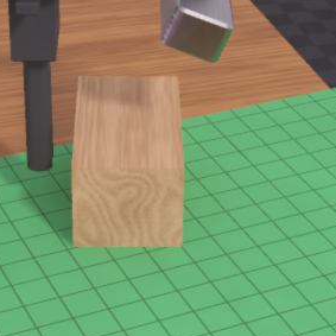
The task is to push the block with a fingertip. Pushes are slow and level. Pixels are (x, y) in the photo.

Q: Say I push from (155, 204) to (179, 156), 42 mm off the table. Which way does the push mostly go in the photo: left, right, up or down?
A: up

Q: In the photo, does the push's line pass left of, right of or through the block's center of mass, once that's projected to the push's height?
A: Right of it

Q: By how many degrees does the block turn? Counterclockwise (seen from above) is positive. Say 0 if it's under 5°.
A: 19
